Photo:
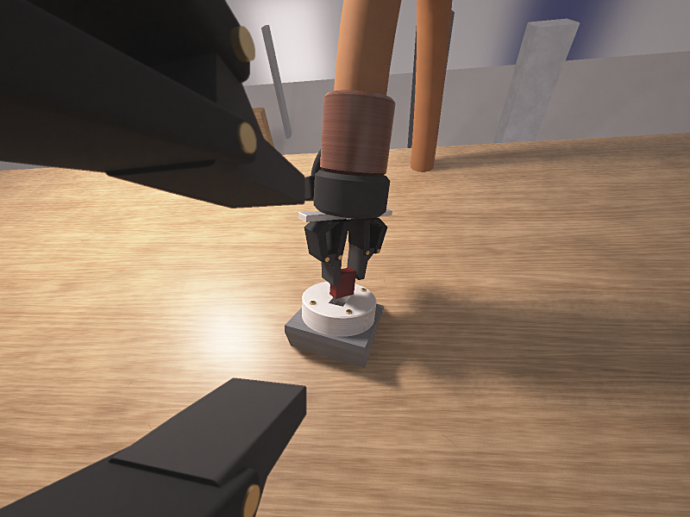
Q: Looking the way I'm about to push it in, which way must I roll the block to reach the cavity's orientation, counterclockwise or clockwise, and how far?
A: Counterclockwise, 35°.
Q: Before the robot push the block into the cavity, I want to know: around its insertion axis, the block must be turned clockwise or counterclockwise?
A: Counterclockwise
